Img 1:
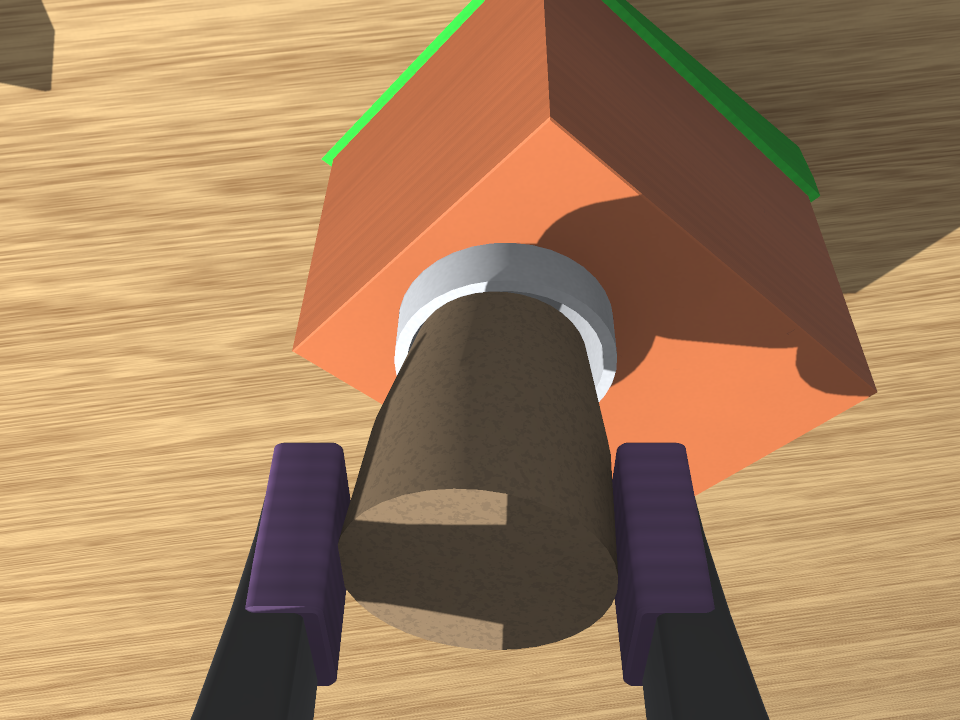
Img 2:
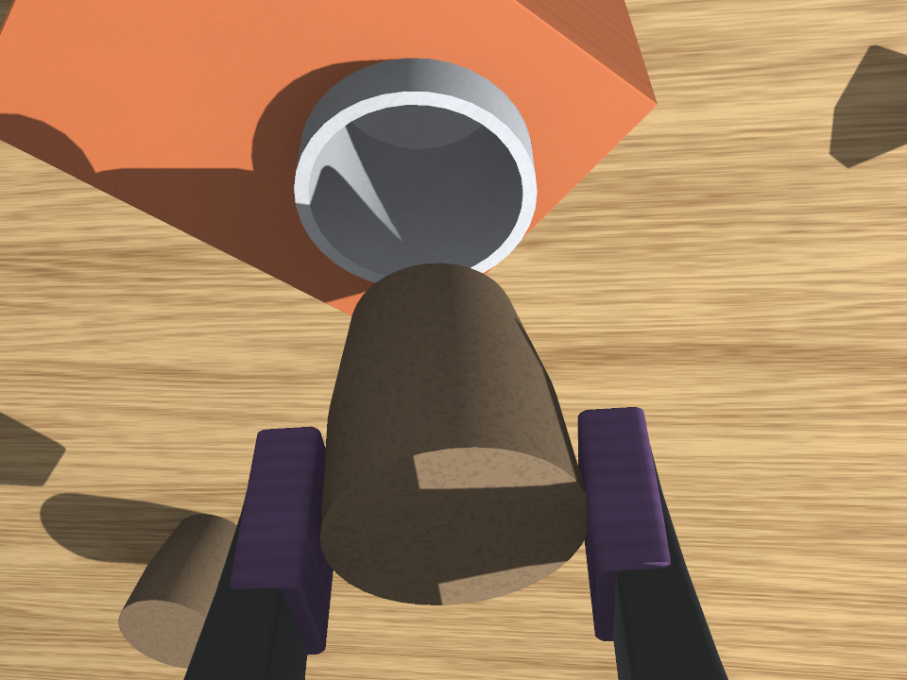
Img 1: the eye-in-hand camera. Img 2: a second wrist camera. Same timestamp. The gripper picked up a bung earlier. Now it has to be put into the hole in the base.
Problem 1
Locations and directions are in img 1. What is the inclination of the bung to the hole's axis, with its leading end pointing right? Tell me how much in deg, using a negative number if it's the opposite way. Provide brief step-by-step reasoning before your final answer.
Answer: Leading end at [501, 356]
30 mm back along its center line: [481, 521]
If it were straight, that would be at [499, 522]
The difference has a component of 18.0 px left
At about 7.87 px/mm, that's 18.0 / 7.87 = 2.3 mm
Its rear end leans asin(2.3 / 30) = 4° that way, so its leading end points right
Final answer: 4

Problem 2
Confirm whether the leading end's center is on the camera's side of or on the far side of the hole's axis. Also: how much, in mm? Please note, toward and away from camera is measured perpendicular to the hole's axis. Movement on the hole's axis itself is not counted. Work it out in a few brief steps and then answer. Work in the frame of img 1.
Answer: Img 1: leading end at [501, 356], hole at [505, 365]
Img 2: leading end at [432, 326], hole at [416, 198]
Let g be the gap along the axis, d the offset away from img 1's camera, and s the offset to the right in img 1
s ≈ -0.7 mm
In img 1 it looks -1.3 mm out along the axis: 0.71 g + 0.71 d = -1.3
In img 2 it looks 19.4 mm out along the axis: 0.6 g - 0.8 d + 0.12 s = 19.4
Solving: g = 12.9 mm, d = -14.7 mm
Final answer: 14.7 mm to the camera's side

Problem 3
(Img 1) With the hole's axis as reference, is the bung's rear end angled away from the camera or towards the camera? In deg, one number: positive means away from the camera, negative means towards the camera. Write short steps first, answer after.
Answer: If it were straight, the bung would be seen about 45° from end-on
It's seen about 45° from end-on
Its rear end leans 45 - 45 = 0°
Final answer: 0

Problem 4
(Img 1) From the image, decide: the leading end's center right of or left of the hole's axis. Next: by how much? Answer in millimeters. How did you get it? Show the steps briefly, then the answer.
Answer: Leading end at [501, 356], hole at [505, 365]
Gap along the axis ≈ 12.9 mm
Pushed straight in, it lands at [501, 298]
Its miss has a component of 4.3 px left
Scale that way ≈ 6.17 px/mm
Offset = 4.3 / 6.17 = 0.7 mm
Final answer: 0.7 mm left

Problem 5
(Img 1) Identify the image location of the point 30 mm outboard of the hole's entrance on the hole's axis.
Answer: [505, 510]

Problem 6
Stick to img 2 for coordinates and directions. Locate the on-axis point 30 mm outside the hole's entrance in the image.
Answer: [414, 336]

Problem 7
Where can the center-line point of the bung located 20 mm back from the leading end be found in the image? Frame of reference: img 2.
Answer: [444, 424]

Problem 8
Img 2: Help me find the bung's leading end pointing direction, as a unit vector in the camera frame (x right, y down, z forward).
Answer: [-0.10, -0.70, 0.71]

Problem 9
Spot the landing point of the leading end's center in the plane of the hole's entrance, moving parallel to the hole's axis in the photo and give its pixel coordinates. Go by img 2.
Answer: [432, 271]
